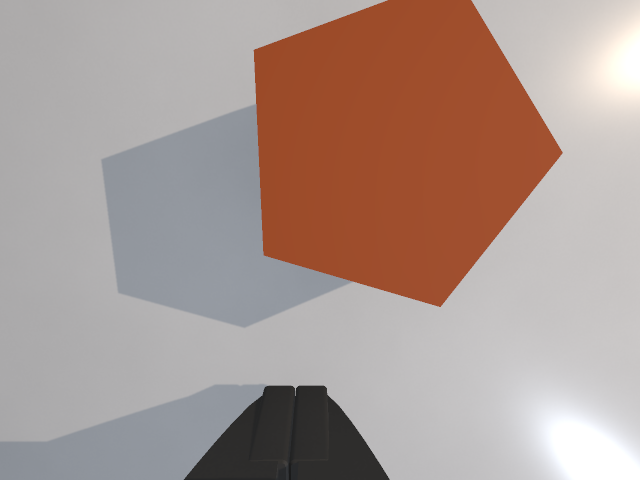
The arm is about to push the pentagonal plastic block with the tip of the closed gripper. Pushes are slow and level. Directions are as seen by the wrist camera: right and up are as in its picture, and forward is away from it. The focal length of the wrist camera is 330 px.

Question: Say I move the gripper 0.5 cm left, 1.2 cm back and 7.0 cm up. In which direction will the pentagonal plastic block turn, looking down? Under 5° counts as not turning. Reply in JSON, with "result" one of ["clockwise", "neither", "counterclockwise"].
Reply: {"result": "clockwise"}
